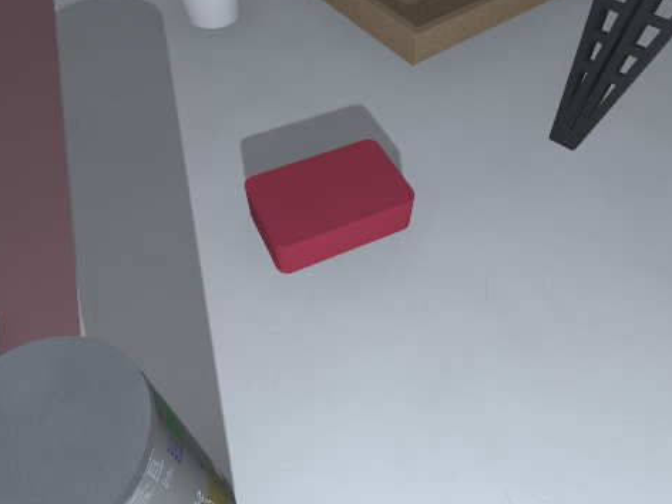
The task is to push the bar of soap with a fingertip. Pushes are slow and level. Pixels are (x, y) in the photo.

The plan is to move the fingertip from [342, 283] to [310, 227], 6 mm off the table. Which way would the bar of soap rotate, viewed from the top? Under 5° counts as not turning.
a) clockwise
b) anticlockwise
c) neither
a
